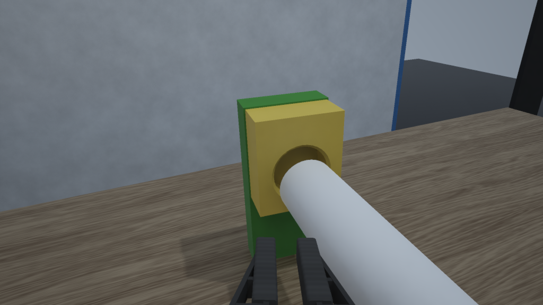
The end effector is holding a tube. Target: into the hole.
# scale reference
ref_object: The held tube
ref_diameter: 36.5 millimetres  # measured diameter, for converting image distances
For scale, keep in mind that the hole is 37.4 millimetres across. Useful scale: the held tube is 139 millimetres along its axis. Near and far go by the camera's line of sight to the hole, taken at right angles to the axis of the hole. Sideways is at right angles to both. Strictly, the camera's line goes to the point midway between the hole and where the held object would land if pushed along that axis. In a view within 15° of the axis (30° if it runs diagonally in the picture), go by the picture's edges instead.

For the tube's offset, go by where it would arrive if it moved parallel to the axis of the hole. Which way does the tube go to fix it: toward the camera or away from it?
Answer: Toward the camera, 3 mm.

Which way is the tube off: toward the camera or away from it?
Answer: Away from the camera, 3 mm.

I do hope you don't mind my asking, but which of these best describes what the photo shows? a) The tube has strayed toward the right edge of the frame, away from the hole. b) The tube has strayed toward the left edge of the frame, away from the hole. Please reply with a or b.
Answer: b

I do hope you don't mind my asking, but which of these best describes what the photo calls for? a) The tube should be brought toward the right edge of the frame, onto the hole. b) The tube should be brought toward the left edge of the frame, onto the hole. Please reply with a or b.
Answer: a
